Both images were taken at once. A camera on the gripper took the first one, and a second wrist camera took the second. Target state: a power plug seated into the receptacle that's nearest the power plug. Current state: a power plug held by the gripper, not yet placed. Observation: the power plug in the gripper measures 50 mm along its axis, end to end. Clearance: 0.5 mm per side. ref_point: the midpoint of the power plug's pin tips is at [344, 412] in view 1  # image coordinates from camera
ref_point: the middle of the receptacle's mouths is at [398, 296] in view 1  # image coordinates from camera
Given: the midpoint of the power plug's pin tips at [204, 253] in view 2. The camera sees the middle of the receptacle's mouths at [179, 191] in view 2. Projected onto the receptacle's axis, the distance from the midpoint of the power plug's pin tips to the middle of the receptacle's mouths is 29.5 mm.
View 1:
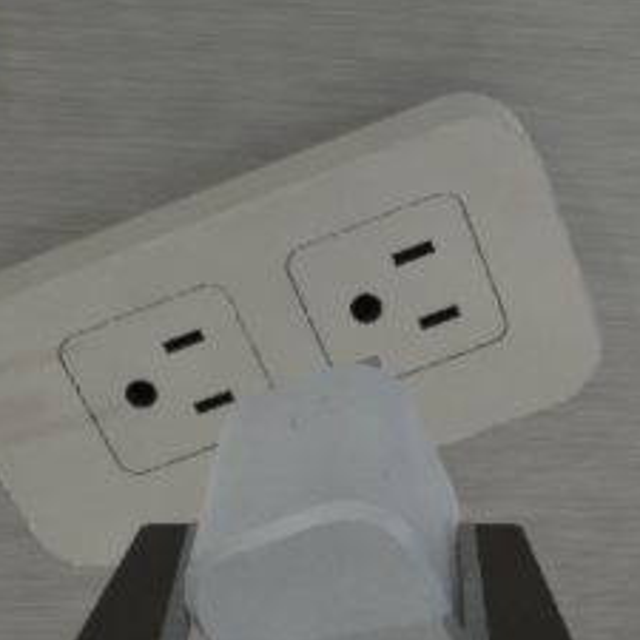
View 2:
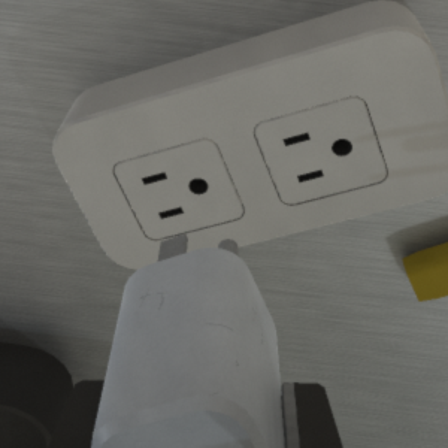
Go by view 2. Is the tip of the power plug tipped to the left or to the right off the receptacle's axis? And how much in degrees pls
left, 3°

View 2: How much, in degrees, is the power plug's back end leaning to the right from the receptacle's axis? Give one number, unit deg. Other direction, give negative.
+3

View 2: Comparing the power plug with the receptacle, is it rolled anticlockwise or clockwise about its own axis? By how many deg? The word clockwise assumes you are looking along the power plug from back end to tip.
anticlockwise, 1°

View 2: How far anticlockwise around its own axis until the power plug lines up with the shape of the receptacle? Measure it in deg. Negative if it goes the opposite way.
-1

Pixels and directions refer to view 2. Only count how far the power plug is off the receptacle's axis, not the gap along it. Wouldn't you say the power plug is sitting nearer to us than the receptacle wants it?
Yes

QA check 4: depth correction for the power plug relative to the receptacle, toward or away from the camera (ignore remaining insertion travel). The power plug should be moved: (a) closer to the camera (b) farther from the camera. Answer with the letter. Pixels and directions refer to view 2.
b

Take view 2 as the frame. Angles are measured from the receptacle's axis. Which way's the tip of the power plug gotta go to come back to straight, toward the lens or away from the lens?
Toward
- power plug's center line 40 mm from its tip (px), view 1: [334, 582]
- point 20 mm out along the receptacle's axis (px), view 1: [407, 345]
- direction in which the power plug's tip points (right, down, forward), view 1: [0.00, -0.40, 0.92]
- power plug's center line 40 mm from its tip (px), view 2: [195, 419]
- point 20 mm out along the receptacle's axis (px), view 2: [168, 242]
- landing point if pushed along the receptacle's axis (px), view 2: [214, 175]
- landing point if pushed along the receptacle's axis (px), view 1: [340, 331]
